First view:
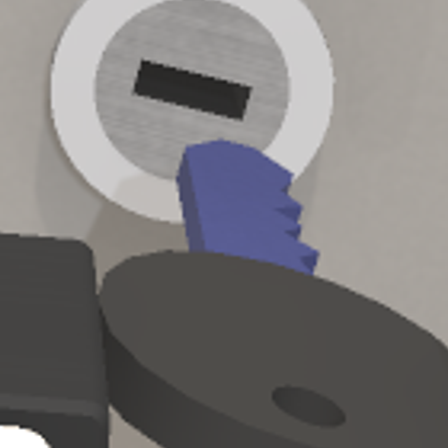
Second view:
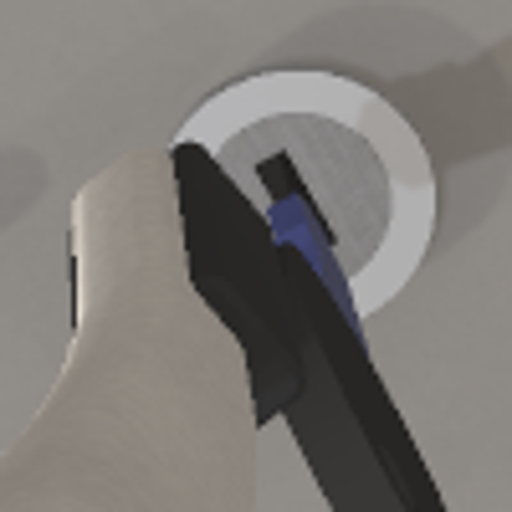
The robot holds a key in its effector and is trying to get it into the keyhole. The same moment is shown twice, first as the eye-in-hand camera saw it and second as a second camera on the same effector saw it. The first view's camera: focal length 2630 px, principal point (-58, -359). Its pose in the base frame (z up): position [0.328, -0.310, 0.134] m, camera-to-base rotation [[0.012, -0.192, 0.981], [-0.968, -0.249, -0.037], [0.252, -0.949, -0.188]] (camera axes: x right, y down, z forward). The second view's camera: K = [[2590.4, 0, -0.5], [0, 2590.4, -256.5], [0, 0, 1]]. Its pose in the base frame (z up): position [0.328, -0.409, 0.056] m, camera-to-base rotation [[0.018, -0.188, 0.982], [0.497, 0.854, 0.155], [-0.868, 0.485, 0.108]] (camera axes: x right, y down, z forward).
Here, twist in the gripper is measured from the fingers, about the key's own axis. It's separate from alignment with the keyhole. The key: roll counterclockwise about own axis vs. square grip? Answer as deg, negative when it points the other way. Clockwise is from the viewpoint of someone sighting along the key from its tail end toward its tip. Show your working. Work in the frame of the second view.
Across its tip, its midline runs from (286, 235) to (316, 219)
Square in the fingers, that would run from (287, 238) to (314, 217)
So it's rolled about 10° clockwise
So: -10
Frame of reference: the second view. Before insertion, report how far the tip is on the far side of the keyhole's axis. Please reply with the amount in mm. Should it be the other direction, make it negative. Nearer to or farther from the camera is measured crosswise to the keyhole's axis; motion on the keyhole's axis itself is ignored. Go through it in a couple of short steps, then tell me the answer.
The second view: tip at (301, 227), keyhole at (295, 204)
The first view: tip at (233, 159), keyhole at (191, 90)
Let g be the gap along the axis, d the offset away from the second view's camera, and s the offset to the right in the second view
s ≈ 0.0 mm
In the second view it looks 1.6 mm out along the axis: 0.37 g + 0.93 d = 1.6
In the first view it looks 5.0 mm out along the axis: 0.36 g - 0.63 d + 0.69 s = 5.0
Solving: g = 10.0 mm, d = -2.2 mm
So: -2.2
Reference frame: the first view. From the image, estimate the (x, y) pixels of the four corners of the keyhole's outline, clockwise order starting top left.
(141, 59), (252, 86), (241, 121), (131, 93)
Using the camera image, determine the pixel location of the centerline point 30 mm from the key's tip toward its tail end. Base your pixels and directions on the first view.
(283, 368)
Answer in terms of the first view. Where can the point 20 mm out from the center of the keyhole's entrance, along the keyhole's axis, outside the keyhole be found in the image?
(218, 205)
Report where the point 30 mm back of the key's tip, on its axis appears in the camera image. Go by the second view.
(354, 429)
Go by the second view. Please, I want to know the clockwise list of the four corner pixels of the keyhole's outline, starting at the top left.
(252, 166), (285, 148), (338, 242), (306, 259)
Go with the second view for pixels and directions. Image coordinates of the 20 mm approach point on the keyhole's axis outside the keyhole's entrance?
(325, 318)
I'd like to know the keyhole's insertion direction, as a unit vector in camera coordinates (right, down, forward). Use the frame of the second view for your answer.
[0.02, -0.19, 0.98]
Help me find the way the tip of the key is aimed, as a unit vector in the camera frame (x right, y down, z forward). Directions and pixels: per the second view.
[0.02, -0.19, 0.98]
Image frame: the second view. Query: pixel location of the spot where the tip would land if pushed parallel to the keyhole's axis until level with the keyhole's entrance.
(287, 175)
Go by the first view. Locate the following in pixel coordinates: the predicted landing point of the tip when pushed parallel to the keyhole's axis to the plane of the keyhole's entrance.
(219, 104)
